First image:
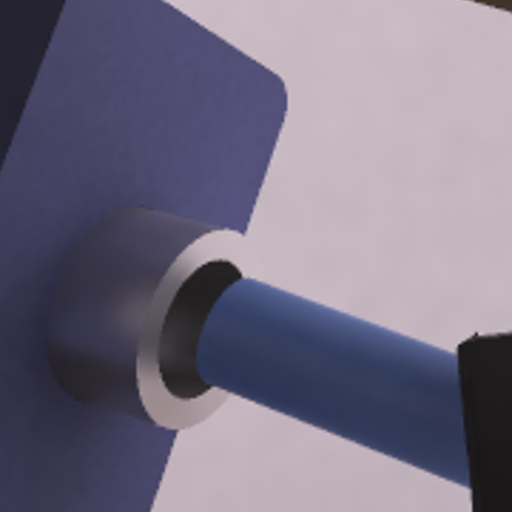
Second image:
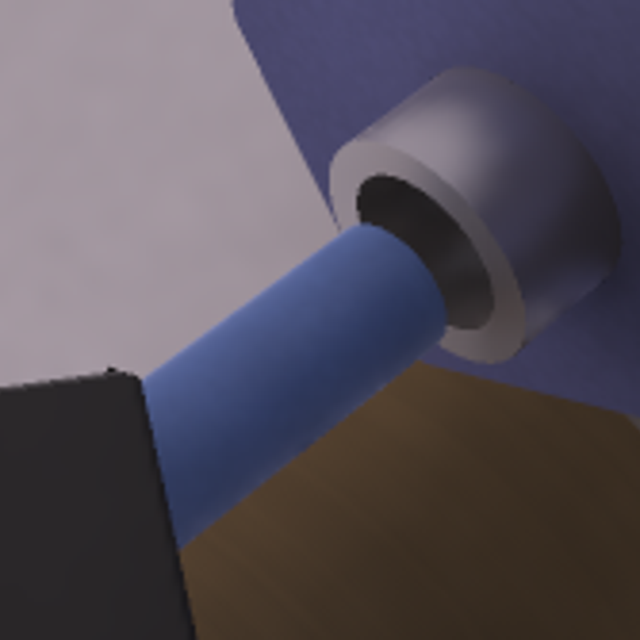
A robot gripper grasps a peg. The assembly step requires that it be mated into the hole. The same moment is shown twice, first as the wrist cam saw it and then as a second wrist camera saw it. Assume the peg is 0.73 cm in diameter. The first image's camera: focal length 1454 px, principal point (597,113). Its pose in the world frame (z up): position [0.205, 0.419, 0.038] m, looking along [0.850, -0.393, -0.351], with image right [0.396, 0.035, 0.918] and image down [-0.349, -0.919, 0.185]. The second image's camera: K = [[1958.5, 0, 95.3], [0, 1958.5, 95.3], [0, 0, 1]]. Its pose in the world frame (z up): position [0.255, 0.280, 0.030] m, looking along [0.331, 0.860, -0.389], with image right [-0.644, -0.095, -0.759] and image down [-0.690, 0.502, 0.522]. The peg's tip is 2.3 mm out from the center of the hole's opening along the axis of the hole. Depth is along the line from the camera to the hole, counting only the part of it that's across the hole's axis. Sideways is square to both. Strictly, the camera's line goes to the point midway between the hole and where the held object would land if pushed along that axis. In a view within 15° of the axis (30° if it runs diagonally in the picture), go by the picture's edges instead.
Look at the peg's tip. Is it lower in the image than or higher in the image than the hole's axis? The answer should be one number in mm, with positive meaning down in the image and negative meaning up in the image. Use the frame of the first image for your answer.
-0.3
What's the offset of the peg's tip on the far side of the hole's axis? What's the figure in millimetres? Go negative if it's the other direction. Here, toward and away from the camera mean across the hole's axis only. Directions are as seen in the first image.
-0.5
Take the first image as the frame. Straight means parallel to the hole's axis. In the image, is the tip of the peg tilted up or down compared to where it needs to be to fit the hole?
up
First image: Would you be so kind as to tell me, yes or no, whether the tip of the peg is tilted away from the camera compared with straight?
No
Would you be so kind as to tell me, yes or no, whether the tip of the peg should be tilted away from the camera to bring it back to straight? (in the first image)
Yes
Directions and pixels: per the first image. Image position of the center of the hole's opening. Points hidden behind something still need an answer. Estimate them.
(204,329)
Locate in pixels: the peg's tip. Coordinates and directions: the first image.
(231,331)
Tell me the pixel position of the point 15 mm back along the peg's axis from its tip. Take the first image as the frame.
(432,408)
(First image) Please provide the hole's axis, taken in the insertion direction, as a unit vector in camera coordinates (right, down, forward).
[-0.92, -0.19, 0.35]
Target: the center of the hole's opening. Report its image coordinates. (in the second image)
(423,253)
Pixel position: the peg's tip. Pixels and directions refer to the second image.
(391,286)
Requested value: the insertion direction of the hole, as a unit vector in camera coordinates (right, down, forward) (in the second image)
[0.76, -0.52, 0.39]
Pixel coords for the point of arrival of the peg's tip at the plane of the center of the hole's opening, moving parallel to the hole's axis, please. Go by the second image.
(423,261)
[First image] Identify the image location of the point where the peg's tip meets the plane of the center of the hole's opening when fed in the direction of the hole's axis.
(202,322)
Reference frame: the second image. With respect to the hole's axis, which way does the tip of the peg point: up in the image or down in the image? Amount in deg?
down, 1.1 degrees
